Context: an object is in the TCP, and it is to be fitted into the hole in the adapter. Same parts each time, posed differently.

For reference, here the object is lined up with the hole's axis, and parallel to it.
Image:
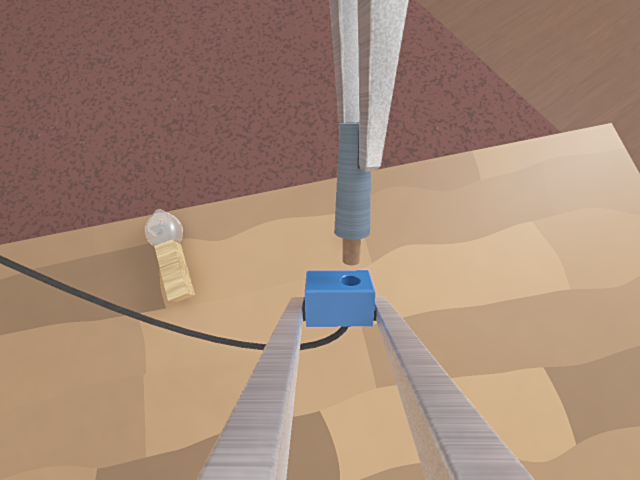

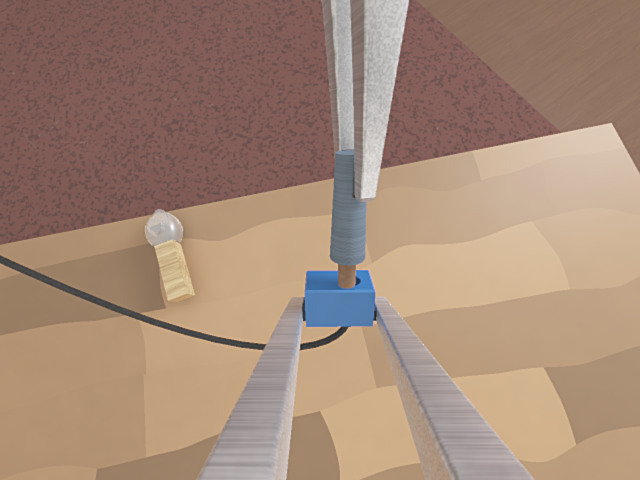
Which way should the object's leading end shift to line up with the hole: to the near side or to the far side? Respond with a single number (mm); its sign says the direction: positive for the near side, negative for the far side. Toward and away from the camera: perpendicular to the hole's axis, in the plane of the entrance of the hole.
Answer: -4
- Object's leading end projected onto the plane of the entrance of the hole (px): [346, 284]

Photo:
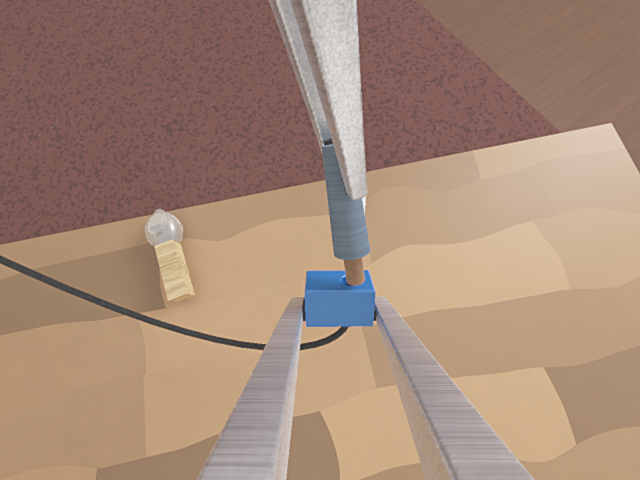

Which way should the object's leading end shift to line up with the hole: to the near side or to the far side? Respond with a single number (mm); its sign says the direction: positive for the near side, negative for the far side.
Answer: -7
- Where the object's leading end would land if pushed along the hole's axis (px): [355, 288]

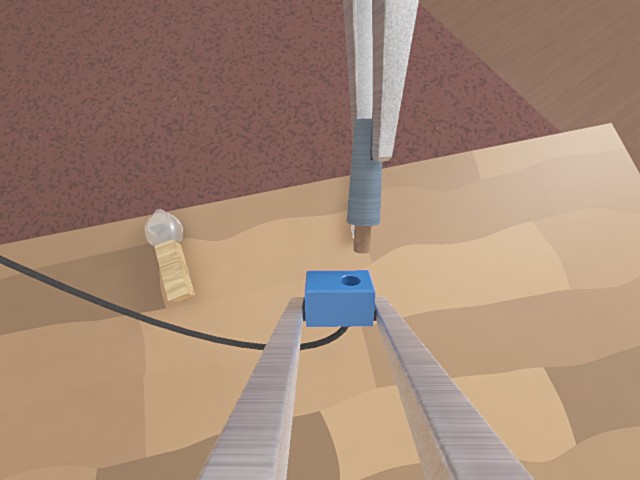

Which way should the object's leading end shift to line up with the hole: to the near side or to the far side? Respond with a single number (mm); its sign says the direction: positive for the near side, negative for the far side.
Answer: 9
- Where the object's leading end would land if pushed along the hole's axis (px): [360, 271]

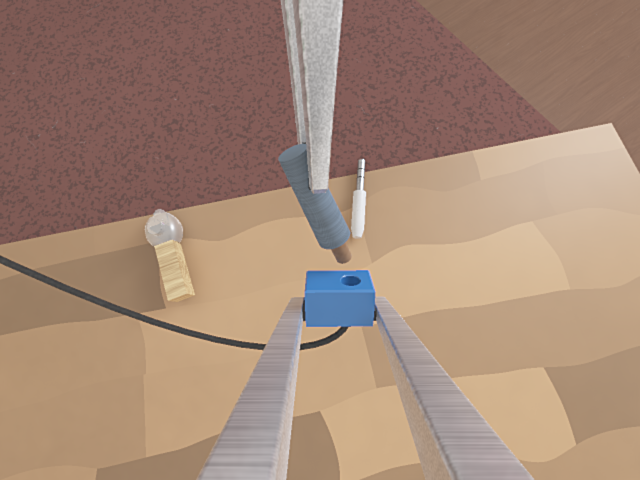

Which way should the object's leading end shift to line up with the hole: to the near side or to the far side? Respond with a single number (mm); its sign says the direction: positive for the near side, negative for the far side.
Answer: 9
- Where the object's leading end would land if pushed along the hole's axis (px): [344, 270]

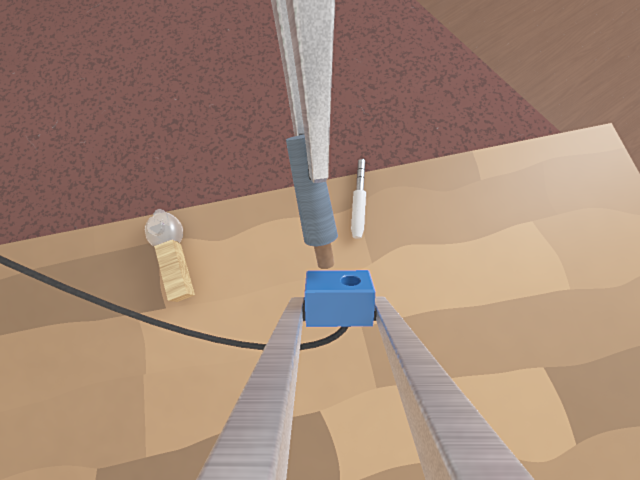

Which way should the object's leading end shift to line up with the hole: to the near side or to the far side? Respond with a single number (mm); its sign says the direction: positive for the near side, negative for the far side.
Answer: 3
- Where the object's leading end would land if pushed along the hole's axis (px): [326, 276]

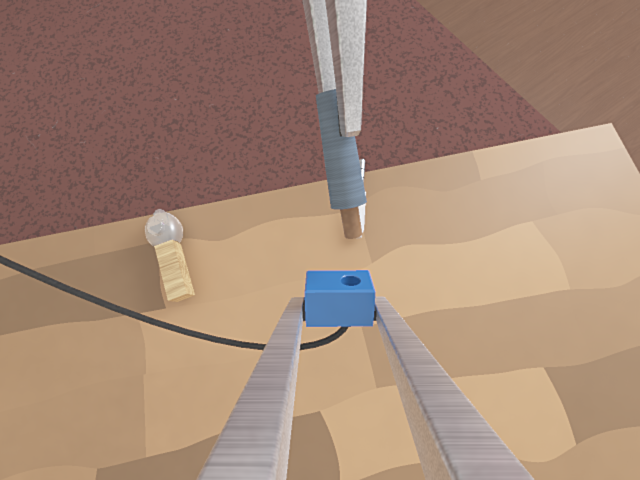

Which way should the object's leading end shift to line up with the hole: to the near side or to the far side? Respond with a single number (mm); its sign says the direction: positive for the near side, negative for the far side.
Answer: 2
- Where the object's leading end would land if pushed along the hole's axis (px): [352, 278]

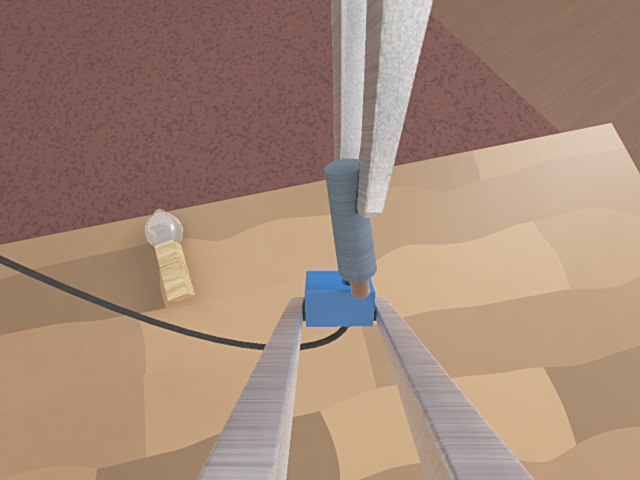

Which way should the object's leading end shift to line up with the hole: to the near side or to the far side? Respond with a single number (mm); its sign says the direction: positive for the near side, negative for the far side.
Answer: -11
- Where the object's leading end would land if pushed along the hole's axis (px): [360, 294]
